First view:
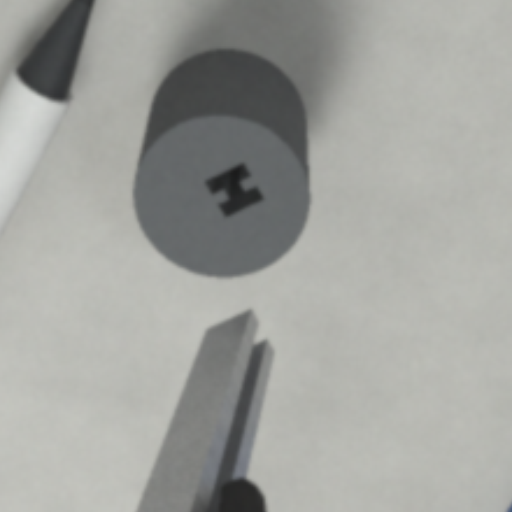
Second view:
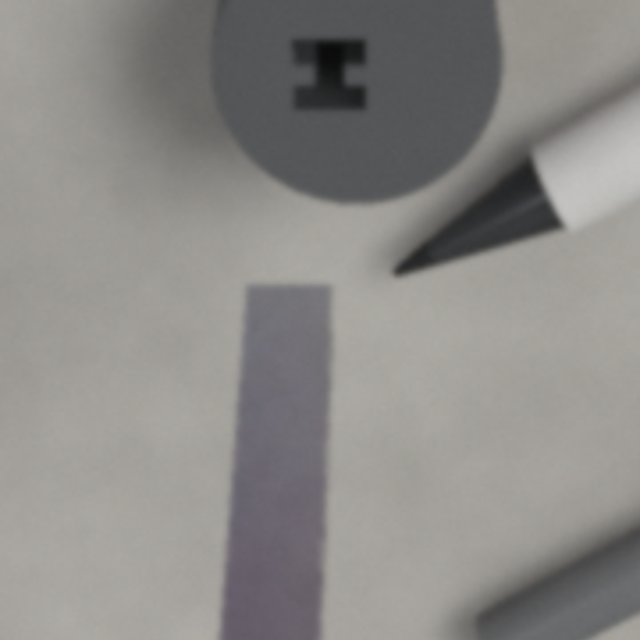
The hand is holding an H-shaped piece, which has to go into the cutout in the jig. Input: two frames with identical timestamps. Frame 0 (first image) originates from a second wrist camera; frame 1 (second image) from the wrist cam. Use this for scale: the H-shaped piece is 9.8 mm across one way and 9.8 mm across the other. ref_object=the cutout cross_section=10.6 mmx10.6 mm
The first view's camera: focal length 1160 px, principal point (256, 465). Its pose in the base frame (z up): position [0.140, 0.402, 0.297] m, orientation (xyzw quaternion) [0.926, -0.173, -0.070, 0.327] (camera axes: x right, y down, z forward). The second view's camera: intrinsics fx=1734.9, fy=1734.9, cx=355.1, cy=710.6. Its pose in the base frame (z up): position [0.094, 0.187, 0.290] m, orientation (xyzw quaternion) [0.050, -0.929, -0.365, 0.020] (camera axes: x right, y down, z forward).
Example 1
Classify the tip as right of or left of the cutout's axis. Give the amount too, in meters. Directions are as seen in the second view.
left, 0.0038 m
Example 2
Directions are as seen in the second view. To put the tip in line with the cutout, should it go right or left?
right
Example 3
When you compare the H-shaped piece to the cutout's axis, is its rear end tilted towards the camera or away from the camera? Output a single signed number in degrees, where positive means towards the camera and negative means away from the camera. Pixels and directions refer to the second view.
-12
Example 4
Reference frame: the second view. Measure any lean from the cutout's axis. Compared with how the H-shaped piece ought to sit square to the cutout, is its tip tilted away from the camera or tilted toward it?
Toward it
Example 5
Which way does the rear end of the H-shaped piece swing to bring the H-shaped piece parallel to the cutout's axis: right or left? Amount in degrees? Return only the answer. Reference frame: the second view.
0°
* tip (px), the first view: (240, 340)
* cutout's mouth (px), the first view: (234, 190)
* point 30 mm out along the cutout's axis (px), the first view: (230, 252)
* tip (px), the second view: (290, 317)
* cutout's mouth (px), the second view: (329, 75)
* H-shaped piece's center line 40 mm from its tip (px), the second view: (275, 585)
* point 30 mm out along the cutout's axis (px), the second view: (327, 169)
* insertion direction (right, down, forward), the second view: [0.00, -0.68, 0.73]
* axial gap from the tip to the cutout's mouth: 0.0680 m
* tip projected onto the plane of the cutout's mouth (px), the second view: (303, 76)
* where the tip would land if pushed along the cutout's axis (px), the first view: (248, 183)
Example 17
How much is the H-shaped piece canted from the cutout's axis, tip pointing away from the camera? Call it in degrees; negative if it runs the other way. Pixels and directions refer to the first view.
+11
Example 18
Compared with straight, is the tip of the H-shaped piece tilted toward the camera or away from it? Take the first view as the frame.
The tip is tilted 11° away from the camera.
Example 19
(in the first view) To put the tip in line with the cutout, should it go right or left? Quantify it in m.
left, 0.0032 m
